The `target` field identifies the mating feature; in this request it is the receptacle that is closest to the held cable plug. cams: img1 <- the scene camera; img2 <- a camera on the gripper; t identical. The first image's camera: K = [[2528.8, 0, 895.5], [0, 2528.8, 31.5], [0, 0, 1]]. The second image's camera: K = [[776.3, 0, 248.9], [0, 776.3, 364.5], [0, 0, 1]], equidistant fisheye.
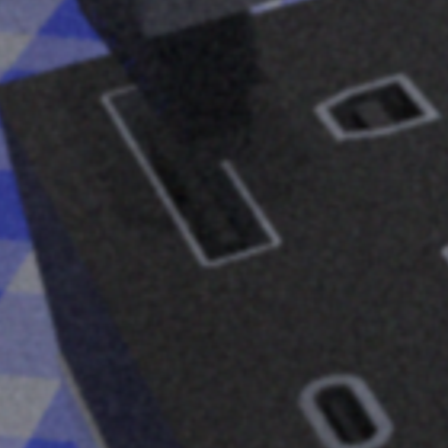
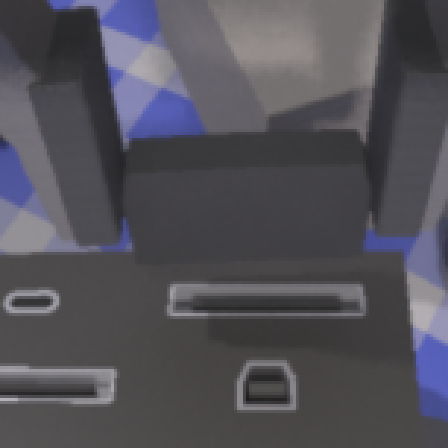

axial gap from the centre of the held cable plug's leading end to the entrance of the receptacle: 10 mm
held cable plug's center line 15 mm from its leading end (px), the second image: [247, 209]
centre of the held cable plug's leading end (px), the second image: [250, 264]
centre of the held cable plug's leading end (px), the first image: [165, 78]
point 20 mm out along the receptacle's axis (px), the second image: [266, 233]
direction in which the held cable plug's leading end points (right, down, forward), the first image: [0.05, 0.88, 0.47]
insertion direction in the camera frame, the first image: [0.06, 0.88, 0.46]
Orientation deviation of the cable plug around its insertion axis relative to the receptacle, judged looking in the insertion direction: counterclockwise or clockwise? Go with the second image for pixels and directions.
counterclockwise
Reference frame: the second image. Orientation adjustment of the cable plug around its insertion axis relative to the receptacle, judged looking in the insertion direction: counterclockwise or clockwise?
clockwise
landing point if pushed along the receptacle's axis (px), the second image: [251, 297]
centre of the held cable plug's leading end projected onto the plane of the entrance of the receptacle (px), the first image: [187, 181]
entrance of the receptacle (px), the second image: [266, 300]
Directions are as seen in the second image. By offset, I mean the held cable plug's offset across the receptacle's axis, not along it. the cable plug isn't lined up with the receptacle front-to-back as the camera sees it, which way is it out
back, away from the camera
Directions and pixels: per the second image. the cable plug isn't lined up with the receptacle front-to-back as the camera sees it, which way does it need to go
forward, toward the camera
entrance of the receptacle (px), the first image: [186, 166]
